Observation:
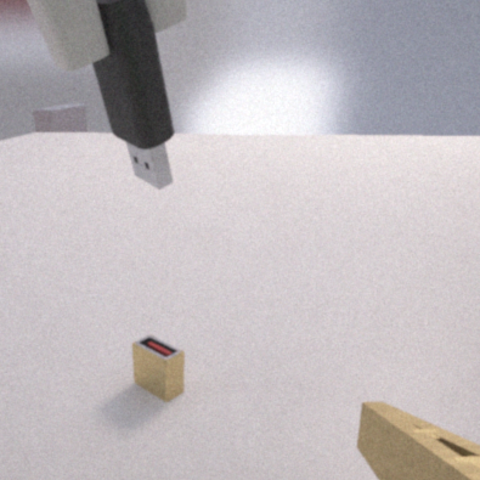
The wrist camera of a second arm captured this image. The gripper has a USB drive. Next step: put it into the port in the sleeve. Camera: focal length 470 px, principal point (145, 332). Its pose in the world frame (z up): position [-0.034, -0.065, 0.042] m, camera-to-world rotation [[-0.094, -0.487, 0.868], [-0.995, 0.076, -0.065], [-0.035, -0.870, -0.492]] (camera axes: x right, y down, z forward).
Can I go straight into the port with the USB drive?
Not yet. Swing the USB drive's back end 11 degrees to the right and 17 degrees further from the camera, pivoting on its leading end. Twist it 12 degrees anticlockwise, as seen from its back end. Then slide it straight in.
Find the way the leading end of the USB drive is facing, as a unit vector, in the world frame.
[0.27, -0.22, -0.94]
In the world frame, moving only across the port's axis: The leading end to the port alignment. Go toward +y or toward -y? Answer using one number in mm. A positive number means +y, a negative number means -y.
0.1
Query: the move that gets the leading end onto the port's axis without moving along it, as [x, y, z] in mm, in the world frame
[-0.1, 0.1, 0.0]
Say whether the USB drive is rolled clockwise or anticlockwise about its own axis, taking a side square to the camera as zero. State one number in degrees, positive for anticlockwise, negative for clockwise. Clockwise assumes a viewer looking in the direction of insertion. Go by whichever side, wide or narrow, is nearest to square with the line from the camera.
27
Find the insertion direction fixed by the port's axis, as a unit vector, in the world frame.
[0.00, 0.00, -1.00]
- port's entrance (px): (157, 346)
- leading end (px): (153, 179)
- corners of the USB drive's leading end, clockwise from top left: (134, 176), (148, 168), (173, 182), (159, 190)
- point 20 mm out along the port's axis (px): (156, 288)
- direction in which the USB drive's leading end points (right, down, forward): [0.23, 0.67, 0.71]
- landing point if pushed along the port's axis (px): (158, 346)
